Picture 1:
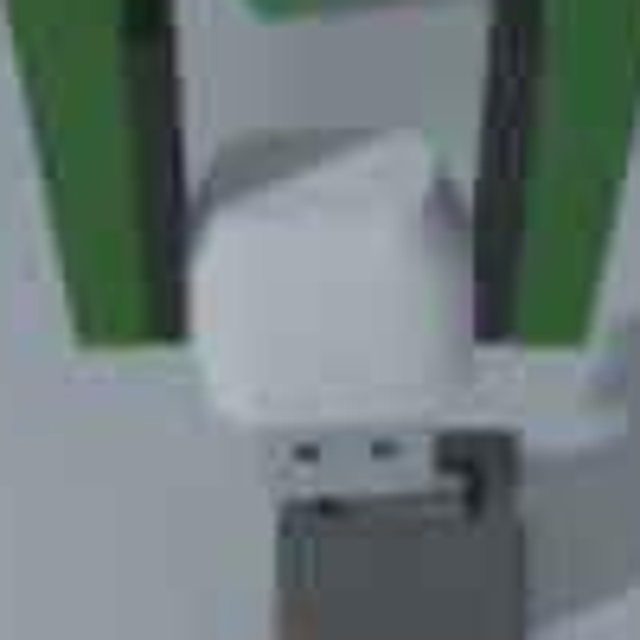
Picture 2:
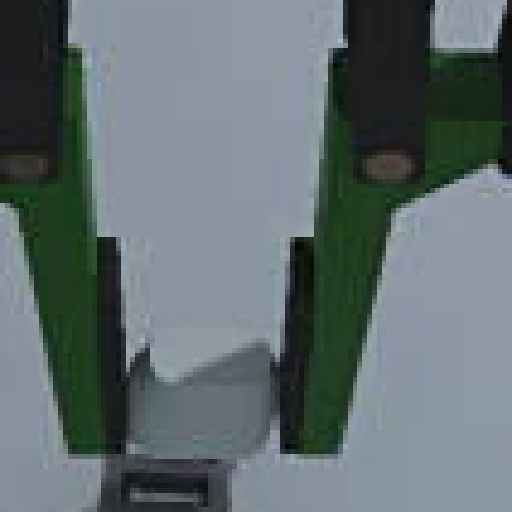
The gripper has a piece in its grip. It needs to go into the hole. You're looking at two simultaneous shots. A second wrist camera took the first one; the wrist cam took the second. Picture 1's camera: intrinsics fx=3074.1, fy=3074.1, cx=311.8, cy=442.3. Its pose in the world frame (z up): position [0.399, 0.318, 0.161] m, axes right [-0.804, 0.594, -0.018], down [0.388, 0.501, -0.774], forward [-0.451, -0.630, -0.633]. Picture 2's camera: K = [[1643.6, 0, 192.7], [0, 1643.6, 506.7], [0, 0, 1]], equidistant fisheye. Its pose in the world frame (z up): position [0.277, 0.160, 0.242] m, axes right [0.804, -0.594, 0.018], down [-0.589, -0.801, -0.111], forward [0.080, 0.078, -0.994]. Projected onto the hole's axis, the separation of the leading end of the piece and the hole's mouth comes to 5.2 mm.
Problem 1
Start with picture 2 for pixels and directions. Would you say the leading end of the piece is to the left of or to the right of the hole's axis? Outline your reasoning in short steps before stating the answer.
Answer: Leading end at (191, 460), hole at (165, 489)
Gap along the axis ≈ 5.2 mm
Pushed straight in, it lands at (189, 477)
Its miss has a component of 23.5 px to the right
Scale that way ≈ 7.18 px/mm
Offset = 23.5 / 7.18 = 3.3 mm
So: right

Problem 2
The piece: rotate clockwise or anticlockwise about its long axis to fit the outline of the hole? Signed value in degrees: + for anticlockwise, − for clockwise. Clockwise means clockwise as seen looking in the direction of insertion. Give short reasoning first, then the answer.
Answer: Across its leading end, its midline runs from (147, 459) to (234, 462)
Matched to the hole, that would run from (147, 457) to (234, 463)
So it's rolled about 3° anticlockwise
So: -3

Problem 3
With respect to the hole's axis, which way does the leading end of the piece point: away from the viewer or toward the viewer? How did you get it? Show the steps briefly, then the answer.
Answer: Leading end at (191, 460)
30 mm back along its center line: (209, 365)
If it were straight, that would be at (199, 349)
The difference has a component of 14.6 px toward the viewer
At about 7.18 px/mm, that's 14.6 / 7.18 = 2.0 mm
Its tail end leans asin(2.0 / 30) = 4° that way, so its leading end points away from the viewer
So: away

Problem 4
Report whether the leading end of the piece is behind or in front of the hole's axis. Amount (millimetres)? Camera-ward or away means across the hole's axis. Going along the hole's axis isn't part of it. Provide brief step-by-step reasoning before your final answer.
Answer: Picture 2: leading end at (191, 460), hole at (165, 489)
Picture 1: leading end at (351, 472), hole at (399, 486)
Let g be the gap along the axis, d the offset away from picture 2's camera, and s the offset to the right in picture 2
s ≈ 3.3 mm
In picture 2 it looks 4.0 mm out along the axis: 0.43 g + 0.9 d - 0.01 s = 4.0
In picture 1 it looks 1.1 mm out along the axis: 0.52 g - 0.85 d + 0.05 s = 1.1
Solving: g = 5.1 mm, d = 2.0 mm
So: behind, 2.0 mm
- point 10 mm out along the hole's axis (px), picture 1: (397, 412)
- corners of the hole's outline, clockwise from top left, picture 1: (316, 455), (485, 459), (483, 517), (312, 513)
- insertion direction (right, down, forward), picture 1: [0.04, 0.53, 0.85]
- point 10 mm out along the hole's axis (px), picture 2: (167, 456)
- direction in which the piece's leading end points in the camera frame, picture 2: [-0.07, 0.36, 0.93]
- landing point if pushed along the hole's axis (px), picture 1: (353, 509)
